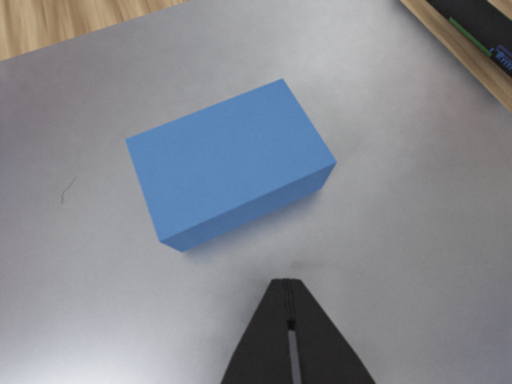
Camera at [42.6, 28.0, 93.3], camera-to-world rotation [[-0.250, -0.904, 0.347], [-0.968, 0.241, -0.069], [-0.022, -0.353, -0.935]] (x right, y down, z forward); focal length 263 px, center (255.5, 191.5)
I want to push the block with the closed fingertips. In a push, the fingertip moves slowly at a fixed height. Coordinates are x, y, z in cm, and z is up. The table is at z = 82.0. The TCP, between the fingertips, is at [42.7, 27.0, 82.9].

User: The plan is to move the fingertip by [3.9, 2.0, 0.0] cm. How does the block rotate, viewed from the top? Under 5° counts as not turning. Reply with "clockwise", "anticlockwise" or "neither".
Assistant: clockwise
